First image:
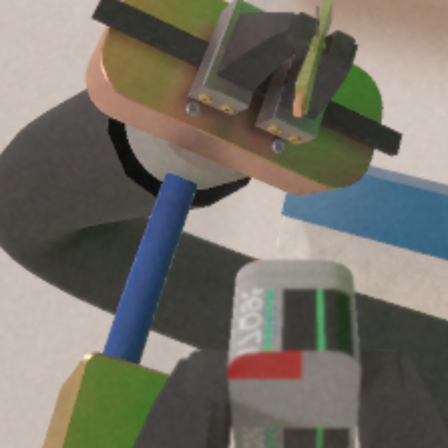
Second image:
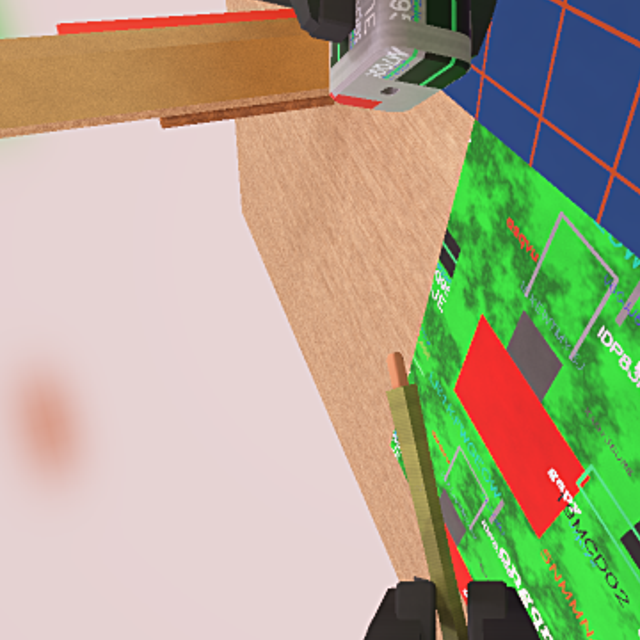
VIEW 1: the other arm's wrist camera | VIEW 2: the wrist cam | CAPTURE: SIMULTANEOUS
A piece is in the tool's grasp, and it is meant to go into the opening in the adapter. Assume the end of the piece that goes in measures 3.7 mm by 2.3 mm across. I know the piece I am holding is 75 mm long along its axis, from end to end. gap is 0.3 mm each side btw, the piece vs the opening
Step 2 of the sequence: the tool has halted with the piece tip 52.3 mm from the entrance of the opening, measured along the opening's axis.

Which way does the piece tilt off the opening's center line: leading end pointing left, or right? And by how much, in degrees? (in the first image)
Left, 8°

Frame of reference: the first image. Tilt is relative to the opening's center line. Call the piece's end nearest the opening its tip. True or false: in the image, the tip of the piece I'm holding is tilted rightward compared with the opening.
False

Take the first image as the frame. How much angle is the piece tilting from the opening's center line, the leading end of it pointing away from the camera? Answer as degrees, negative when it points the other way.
-13

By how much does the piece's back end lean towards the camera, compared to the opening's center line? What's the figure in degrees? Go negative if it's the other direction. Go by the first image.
-13

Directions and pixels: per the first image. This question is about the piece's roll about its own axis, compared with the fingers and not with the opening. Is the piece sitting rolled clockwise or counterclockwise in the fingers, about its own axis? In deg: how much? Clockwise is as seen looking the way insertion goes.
Unclear from this view: probably between 41° clockwise and 8° clockwise. A closer look or another angle would help.

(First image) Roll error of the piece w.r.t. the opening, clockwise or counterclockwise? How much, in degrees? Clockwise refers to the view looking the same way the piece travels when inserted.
Unclear from this view: probably between 28° clockwise and 6° counterclockwise. I'd look again from closer, or from another side.

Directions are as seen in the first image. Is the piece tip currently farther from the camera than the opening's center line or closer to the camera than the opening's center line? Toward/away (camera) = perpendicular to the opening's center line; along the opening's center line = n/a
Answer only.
Farther

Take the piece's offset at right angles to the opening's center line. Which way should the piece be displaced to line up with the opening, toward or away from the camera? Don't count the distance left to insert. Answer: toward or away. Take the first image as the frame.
toward
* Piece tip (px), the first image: [297, 111]
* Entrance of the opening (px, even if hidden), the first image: [294, 308]
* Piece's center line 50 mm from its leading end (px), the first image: [320, 36]
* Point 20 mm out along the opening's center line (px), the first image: [295, 215]
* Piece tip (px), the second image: [393, 353]
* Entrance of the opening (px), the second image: [390, 91]
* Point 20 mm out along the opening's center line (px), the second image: [389, 188]
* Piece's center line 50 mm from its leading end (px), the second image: [455, 635]
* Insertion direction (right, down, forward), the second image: [-0.01, -1.00, 0.09]
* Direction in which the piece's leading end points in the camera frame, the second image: [-0.23, -0.95, 0.22]
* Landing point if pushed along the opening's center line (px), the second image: [393, 89]
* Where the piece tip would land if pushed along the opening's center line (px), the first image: [295, 314]

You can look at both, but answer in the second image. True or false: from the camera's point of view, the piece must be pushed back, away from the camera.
True

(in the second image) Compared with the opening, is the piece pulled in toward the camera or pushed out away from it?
Pulled in
